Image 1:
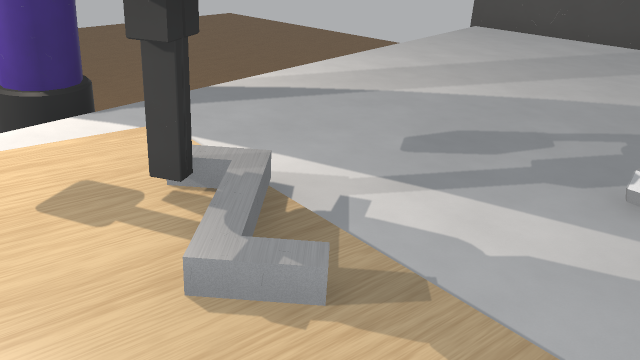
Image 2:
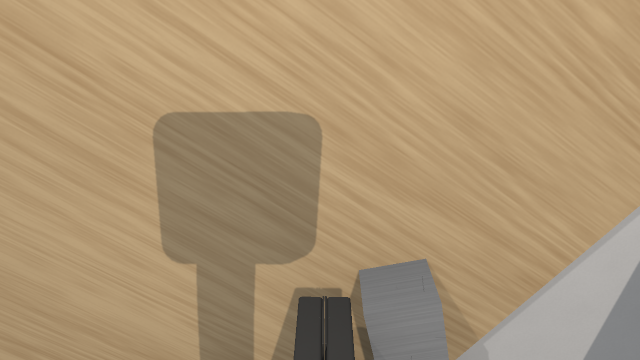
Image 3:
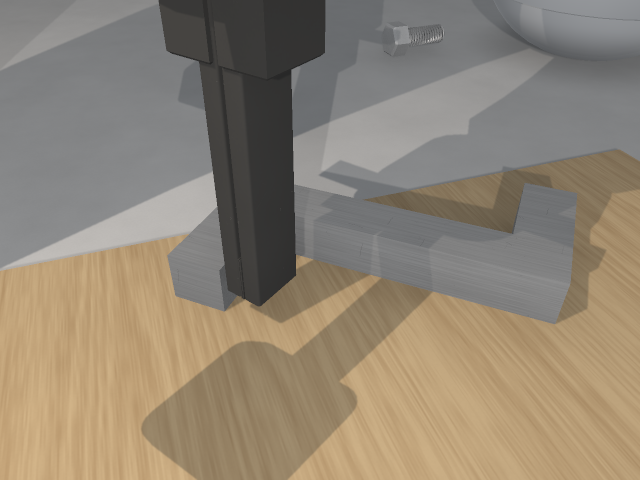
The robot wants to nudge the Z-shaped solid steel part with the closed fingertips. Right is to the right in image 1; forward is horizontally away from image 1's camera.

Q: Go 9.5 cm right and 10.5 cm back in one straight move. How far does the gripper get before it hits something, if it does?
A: About 3.6 cm
